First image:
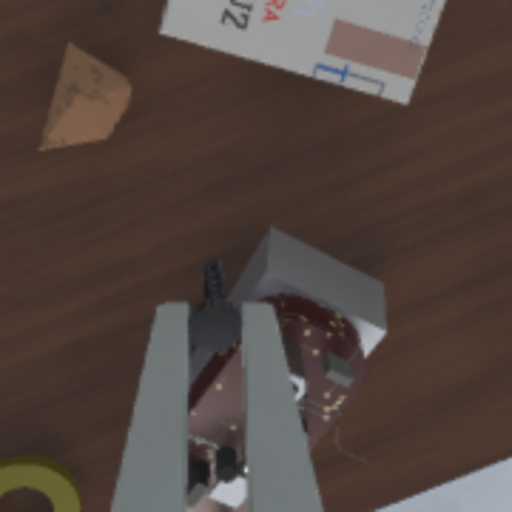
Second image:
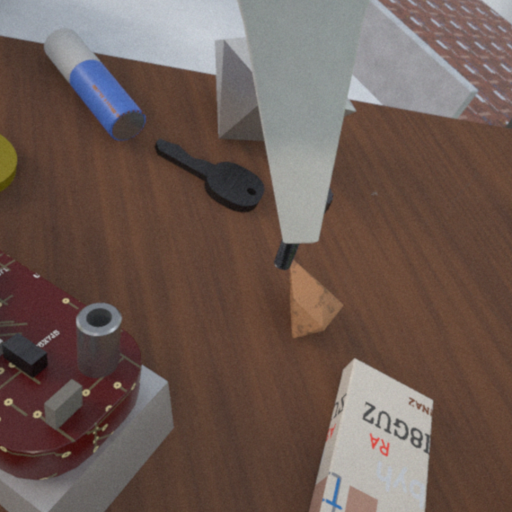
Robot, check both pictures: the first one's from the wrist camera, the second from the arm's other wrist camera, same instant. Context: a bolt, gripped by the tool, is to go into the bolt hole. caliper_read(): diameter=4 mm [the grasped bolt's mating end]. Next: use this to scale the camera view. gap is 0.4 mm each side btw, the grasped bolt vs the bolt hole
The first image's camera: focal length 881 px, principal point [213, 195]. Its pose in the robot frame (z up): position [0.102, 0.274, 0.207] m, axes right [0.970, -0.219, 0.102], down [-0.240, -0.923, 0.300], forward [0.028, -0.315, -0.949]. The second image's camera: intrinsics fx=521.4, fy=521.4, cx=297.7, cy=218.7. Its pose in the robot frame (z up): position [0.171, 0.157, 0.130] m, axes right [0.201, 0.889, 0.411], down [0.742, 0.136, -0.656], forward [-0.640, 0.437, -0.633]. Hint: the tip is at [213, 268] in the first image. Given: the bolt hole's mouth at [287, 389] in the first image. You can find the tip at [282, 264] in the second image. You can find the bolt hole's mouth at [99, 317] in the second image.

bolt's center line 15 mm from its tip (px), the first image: [214, 309]
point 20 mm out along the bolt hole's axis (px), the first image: [294, 455]
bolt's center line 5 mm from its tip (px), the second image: [288, 248]
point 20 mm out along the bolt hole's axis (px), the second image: [100, 241]
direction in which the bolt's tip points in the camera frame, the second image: [-0.29, 0.75, 0.60]
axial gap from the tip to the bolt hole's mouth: 0.59 cm
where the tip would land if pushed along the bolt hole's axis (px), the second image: [276, 282]
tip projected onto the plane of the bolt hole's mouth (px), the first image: [213, 252]

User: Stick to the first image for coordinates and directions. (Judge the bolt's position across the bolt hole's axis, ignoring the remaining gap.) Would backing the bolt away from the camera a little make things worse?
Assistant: No

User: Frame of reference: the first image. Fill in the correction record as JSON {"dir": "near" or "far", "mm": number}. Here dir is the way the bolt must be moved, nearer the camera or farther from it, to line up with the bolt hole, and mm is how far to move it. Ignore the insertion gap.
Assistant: {"dir": "far", "mm": 36.4}

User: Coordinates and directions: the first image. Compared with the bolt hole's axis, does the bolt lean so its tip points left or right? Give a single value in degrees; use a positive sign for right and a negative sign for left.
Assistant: -1

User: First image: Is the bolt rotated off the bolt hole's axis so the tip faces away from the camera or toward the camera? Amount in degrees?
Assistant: 3° away

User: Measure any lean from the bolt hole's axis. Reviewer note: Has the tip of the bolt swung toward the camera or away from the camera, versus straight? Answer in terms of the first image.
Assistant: The tip has swung 3° away from the camera.

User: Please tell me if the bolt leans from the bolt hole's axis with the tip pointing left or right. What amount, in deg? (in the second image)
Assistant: 3° left

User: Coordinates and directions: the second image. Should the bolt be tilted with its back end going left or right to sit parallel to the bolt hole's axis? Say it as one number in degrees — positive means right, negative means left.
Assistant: -3

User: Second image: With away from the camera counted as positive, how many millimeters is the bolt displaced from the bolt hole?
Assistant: 16.9 mm

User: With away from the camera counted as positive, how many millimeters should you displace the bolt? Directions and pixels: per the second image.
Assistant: -16.9 mm
